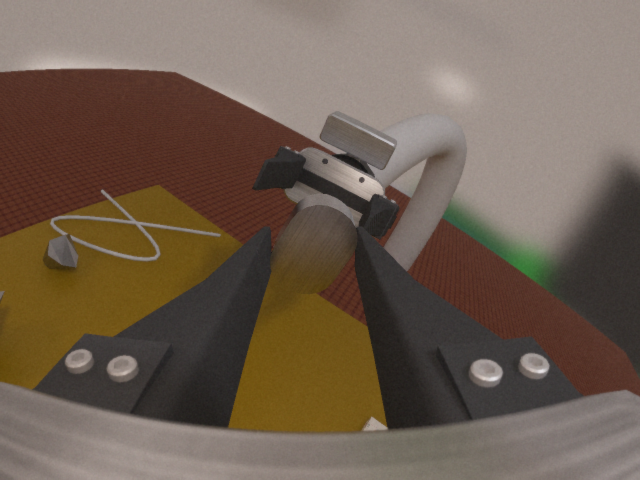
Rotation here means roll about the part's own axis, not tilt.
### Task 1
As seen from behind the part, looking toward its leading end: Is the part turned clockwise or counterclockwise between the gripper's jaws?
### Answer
clockwise
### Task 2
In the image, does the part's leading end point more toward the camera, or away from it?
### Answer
away
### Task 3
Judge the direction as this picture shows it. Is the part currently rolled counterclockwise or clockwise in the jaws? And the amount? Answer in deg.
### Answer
32 degrees clockwise
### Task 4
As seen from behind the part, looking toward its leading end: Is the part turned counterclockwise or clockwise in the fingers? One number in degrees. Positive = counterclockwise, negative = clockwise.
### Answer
-32
